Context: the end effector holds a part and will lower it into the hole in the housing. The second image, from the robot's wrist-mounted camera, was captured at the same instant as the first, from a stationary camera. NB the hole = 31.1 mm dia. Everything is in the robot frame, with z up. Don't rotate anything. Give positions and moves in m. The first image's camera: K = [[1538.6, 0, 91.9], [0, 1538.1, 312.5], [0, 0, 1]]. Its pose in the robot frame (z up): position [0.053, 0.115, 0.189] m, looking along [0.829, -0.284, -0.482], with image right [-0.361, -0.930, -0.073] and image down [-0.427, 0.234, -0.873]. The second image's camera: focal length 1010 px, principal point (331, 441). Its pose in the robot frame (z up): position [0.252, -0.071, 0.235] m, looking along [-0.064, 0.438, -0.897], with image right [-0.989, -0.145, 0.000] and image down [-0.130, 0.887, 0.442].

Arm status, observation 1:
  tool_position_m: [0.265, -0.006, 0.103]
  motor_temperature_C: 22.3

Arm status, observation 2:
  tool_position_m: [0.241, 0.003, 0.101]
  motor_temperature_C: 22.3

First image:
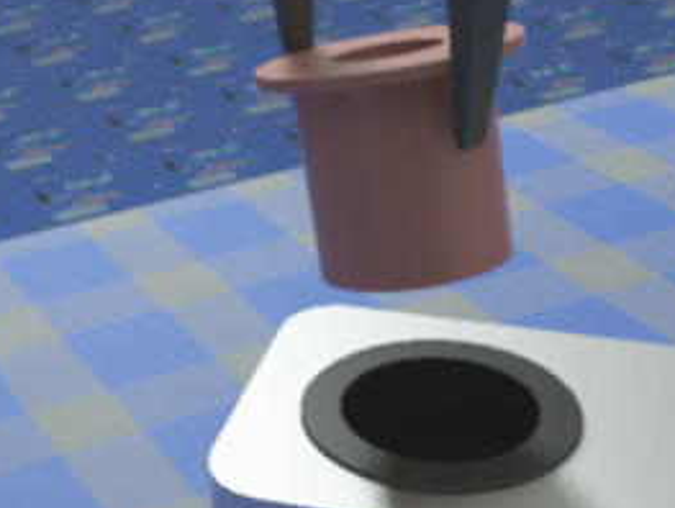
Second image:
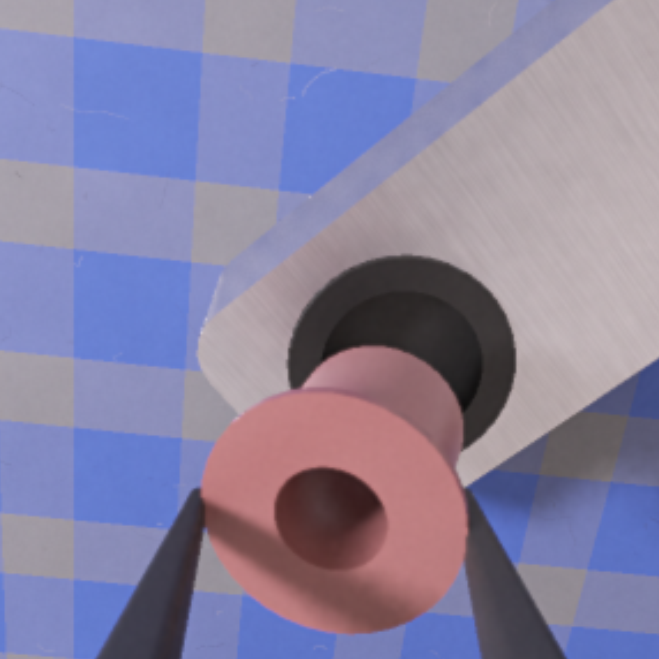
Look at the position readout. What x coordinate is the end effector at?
0.241
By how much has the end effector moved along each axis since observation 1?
[-0.024, 0.009, -0.002]
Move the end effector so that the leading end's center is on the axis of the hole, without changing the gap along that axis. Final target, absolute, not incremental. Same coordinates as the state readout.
[0.236, 0.001, 0.101]
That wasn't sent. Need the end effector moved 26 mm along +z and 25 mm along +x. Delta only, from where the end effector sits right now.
[0.025, 0.000, 0.026]
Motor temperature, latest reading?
22.3 C
